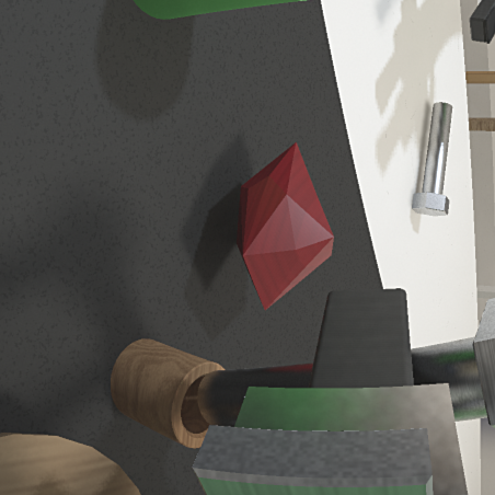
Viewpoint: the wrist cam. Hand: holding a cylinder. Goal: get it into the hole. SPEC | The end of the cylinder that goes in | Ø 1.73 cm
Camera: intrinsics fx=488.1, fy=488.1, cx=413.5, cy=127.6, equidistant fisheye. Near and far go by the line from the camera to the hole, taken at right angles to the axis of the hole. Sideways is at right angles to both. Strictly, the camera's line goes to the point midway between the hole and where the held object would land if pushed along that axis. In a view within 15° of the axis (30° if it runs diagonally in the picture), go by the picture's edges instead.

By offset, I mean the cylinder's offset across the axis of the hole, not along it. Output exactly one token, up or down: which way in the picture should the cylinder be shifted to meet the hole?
down
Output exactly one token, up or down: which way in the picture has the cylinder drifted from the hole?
up
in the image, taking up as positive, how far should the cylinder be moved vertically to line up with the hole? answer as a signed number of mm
-3.7 mm
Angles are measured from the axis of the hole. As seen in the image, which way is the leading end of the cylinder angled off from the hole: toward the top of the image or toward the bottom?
bottom
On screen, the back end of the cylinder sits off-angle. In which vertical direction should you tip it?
Down
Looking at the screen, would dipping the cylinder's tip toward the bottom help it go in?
No
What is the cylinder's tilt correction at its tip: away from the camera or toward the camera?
The tip needs 16° toward the camera.
